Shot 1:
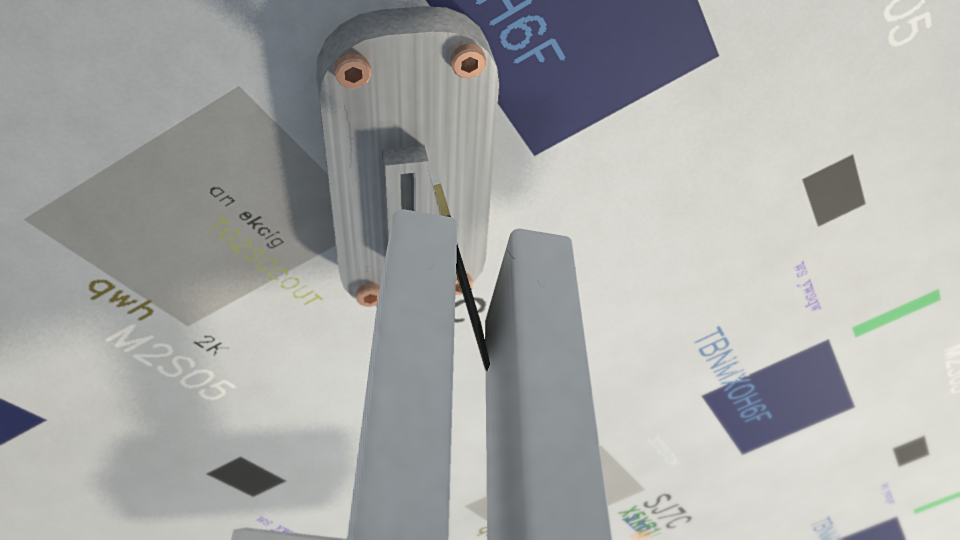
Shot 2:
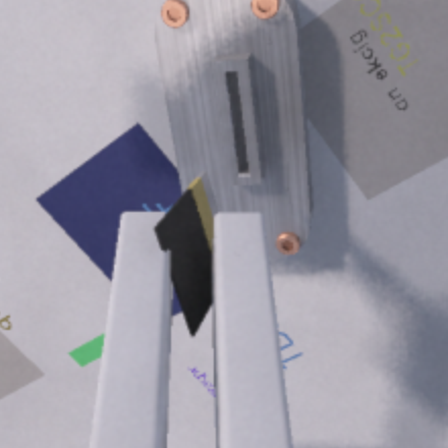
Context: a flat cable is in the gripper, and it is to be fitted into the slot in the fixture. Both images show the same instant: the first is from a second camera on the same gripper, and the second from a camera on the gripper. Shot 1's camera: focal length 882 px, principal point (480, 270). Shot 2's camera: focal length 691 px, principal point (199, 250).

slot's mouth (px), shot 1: (408, 221)
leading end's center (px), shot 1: (441, 207)
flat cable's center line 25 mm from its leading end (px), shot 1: (480, 340)
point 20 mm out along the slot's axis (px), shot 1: (426, 306)
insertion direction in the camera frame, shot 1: [-0.20, -0.74, 0.64]
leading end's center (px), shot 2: (218, 219)
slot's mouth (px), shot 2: (237, 125)
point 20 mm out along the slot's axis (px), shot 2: (218, 167)
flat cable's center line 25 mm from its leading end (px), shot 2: (180, 275)
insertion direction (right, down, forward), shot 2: [0.22, -0.53, 0.82]
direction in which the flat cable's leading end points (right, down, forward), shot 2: [0.29, -0.43, 0.85]
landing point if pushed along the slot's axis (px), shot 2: (230, 191)
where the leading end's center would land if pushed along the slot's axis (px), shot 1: (427, 154)
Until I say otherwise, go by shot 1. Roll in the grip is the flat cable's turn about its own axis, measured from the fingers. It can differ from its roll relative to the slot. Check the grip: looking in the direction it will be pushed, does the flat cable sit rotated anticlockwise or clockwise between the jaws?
It sits rotated anticlockwise between the jaws.
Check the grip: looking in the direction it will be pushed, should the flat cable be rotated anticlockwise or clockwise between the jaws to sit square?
It should be rotated clockwise between the jaws.
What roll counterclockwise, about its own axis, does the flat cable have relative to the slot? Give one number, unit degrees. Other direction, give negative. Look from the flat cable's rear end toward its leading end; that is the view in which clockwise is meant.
10
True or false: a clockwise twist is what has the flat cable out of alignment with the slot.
False
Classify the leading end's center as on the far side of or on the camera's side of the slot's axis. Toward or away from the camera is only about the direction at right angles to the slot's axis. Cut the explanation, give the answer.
camera's side
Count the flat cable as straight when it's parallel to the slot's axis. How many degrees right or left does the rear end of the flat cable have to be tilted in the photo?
2° left.
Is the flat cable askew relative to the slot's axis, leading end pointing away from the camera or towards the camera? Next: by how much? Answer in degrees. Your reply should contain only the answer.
towards, 7°
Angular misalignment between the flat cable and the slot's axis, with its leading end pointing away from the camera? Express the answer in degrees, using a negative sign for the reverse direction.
-7
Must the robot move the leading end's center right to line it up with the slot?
no
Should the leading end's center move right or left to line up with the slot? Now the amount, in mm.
left, 6 mm
